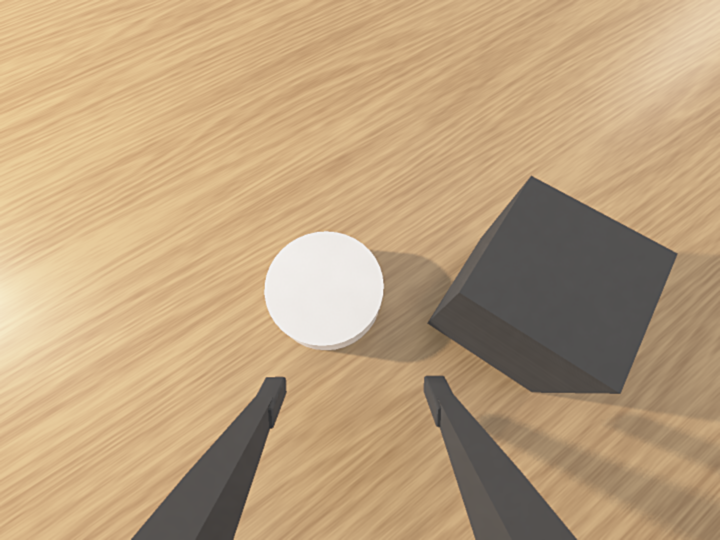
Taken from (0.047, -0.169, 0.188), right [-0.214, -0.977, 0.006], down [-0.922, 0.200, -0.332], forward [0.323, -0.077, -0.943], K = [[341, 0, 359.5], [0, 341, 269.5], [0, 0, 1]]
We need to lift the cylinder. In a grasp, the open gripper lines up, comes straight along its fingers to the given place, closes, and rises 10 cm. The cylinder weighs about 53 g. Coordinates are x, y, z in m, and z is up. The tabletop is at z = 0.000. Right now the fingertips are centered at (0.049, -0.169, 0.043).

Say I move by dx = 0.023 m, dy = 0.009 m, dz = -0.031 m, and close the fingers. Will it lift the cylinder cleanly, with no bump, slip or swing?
No.
